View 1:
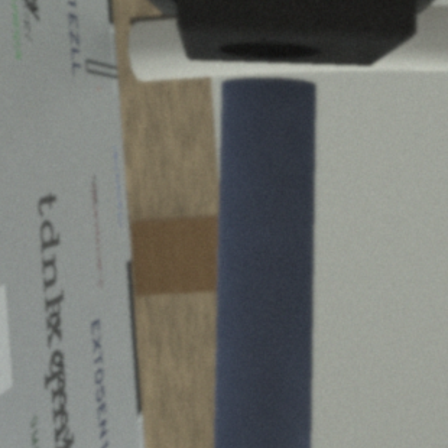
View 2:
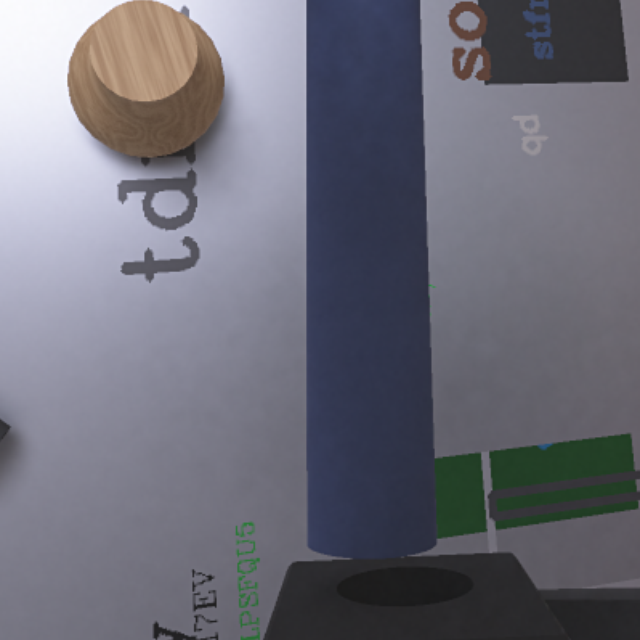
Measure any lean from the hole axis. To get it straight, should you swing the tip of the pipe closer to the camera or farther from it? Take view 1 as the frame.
closer
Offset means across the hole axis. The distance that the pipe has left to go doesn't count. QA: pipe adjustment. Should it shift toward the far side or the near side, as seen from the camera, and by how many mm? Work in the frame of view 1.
Near side, 3 mm
